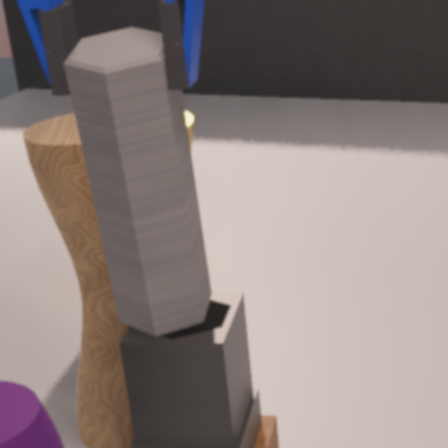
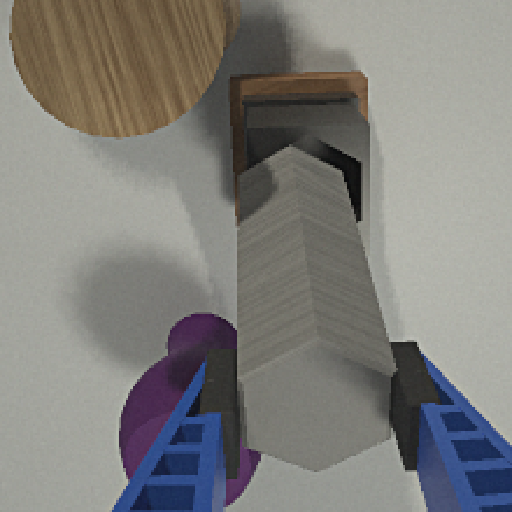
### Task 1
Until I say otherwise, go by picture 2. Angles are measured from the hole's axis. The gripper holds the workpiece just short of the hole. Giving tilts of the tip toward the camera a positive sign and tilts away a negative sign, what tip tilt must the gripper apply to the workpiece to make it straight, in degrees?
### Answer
-10°
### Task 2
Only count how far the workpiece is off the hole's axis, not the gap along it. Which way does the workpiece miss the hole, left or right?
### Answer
left
